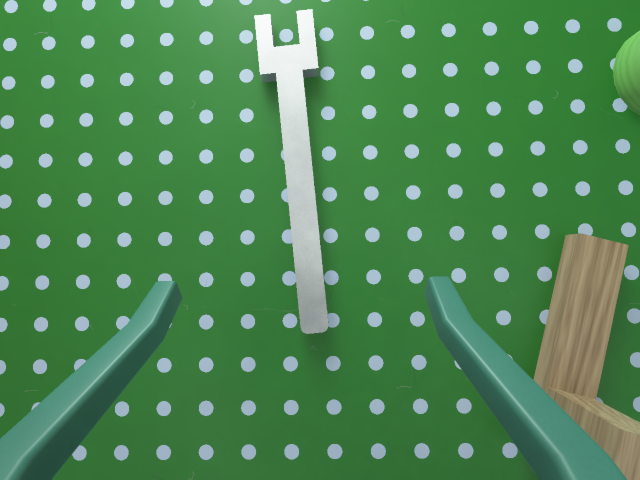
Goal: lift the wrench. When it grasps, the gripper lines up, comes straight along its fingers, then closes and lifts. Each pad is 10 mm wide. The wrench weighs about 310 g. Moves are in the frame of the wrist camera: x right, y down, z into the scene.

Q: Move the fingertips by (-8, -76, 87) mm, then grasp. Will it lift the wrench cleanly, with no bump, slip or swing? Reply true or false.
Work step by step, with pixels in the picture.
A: Open fingertips: (223, 149) and (371, 145)
Their height above the table: 10 mm
Way in: clear.
The fingers overlap it by 4 mm from their tips.
Width at the pads: 17 mm
Once gripped, the pads press on it about 5° from head-on.
Weight: about 310 g
Center of mass: (298, 155)
The pads can hold that.
Answer: true

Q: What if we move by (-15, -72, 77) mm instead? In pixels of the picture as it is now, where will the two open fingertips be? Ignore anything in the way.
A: (206, 152) and (361, 148)

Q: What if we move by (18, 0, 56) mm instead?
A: (255, 275) and (428, 272)

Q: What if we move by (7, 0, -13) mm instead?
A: (184, 296) and (458, 292)

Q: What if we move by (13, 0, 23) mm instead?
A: (230, 283) and (440, 279)

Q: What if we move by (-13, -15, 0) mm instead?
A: (146, 252) and (391, 248)

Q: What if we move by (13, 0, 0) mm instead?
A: (215, 290) and (461, 286)

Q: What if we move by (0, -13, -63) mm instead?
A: (51, 271) and (525, 263)

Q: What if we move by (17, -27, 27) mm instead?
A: (240, 224) and (444, 220)
